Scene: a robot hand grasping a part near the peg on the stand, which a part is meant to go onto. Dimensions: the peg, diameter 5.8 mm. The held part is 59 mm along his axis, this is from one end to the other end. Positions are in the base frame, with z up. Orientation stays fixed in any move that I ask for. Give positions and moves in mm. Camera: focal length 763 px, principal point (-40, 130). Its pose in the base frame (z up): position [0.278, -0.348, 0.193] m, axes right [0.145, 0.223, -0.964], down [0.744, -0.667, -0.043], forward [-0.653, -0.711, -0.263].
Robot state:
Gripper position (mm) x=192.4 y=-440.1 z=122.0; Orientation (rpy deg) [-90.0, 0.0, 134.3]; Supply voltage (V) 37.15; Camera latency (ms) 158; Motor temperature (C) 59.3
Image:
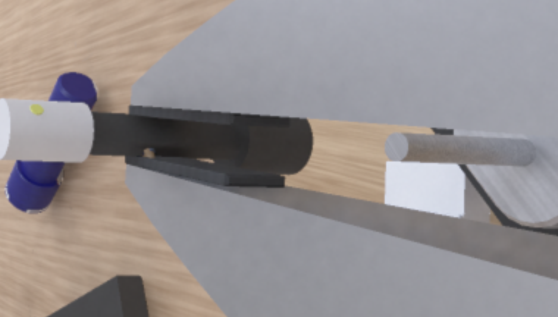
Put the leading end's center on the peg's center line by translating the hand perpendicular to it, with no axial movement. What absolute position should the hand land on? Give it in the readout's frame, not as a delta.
x=192.4 y=-440.1 z=122.0
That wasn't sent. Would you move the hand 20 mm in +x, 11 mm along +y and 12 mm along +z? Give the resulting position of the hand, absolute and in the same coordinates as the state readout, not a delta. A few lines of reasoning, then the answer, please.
Now at x=192.4 y=-440.1 z=122.0
Move by x=20.0 y=11.0 z=12.0
x: 192.4 + 20.0 = 212.4
y: -440.1 + 11.0 = -429.1
z: 122.0 + 12.0 = 134.0
=> x=212.4 y=-429.1 z=134.0
